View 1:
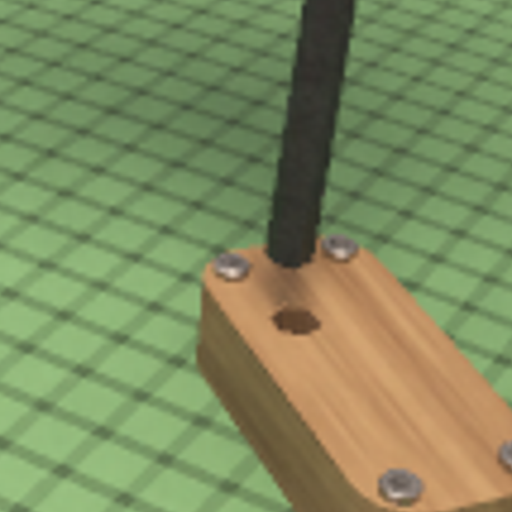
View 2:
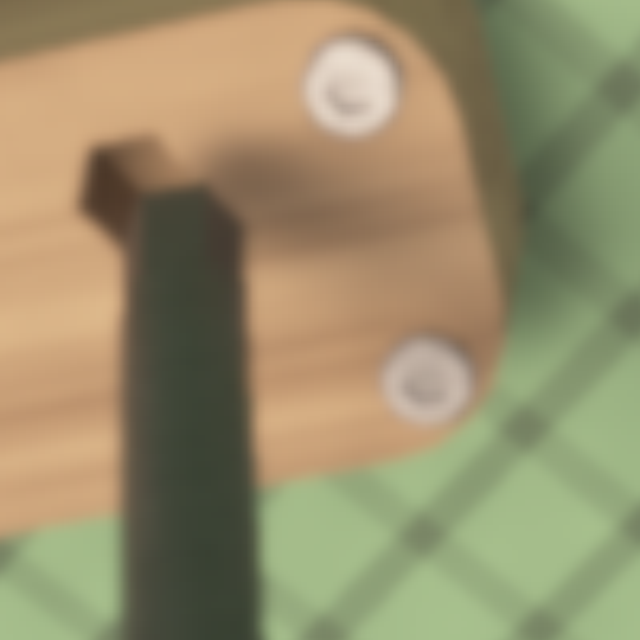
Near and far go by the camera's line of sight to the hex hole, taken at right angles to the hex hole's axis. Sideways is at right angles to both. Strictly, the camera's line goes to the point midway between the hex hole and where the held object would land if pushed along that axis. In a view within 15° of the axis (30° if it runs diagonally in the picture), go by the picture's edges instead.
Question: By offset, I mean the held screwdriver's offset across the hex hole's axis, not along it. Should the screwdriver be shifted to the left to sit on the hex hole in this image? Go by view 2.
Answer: Yes

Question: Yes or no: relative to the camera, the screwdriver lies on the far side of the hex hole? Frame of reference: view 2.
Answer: No

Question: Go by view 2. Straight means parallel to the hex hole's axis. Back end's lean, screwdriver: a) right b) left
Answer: a

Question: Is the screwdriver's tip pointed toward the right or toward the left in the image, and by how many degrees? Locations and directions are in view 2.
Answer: Toward the left, 10.0°

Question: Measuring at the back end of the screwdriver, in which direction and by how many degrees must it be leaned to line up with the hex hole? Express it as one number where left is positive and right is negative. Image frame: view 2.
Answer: +10.0°

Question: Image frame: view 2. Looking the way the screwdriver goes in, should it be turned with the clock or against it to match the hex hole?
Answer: Against it

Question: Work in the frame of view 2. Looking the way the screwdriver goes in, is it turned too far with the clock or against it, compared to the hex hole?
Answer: With it

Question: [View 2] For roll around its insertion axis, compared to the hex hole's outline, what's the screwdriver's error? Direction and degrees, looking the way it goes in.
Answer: Clockwise 5.3°
